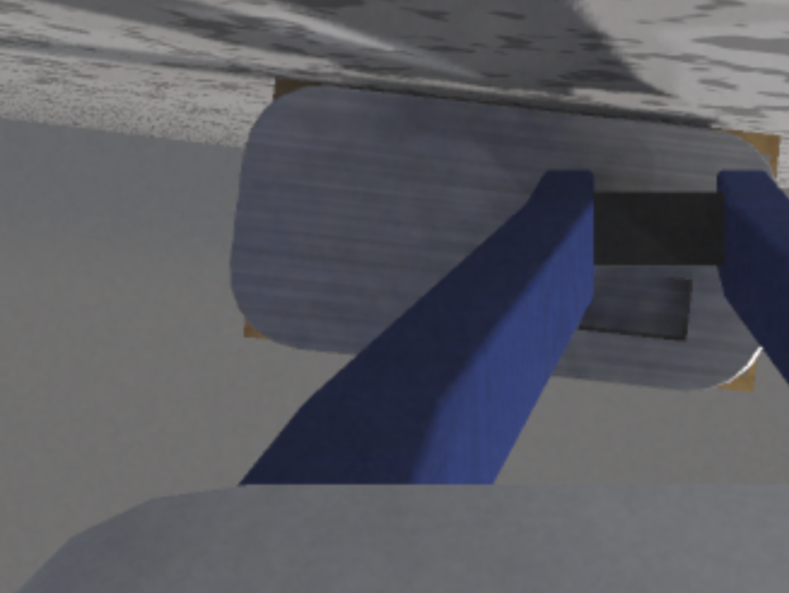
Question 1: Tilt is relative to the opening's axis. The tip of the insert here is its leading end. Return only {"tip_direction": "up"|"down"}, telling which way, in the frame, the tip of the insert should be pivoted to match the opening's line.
{"tip_direction": "up"}
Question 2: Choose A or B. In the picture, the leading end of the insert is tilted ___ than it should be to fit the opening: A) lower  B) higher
A
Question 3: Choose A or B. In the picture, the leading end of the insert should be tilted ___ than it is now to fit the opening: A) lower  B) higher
B
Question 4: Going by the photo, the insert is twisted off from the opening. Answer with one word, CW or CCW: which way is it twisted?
CCW
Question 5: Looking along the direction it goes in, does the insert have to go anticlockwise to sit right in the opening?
No
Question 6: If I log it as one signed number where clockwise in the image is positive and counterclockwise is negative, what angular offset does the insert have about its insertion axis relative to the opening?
-6°
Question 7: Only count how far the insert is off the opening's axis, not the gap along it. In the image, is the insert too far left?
No
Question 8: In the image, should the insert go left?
Yes
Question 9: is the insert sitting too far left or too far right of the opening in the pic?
too far right
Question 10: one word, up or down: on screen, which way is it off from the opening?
up
